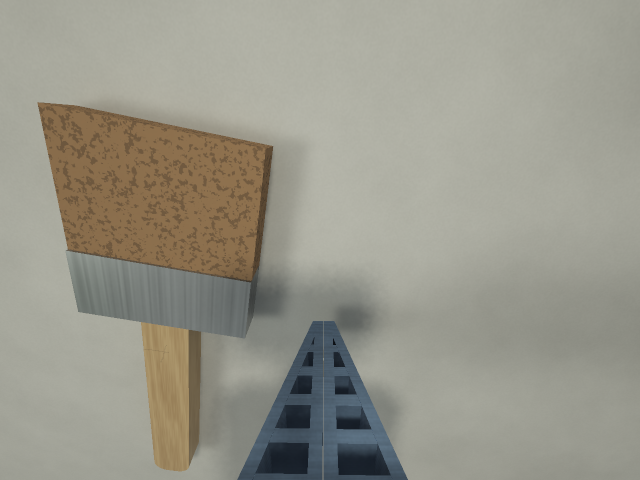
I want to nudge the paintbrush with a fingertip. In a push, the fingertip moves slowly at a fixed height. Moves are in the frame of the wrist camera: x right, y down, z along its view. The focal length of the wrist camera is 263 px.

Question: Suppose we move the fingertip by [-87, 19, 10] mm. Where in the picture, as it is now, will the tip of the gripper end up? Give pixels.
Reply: [124, 369]

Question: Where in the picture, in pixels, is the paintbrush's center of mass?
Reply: [172, 301]

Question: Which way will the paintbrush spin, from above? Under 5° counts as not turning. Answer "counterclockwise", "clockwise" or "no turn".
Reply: clockwise

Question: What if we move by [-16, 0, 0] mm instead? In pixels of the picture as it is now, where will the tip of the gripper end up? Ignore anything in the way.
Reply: [283, 334]

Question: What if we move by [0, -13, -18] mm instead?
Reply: [324, 315]
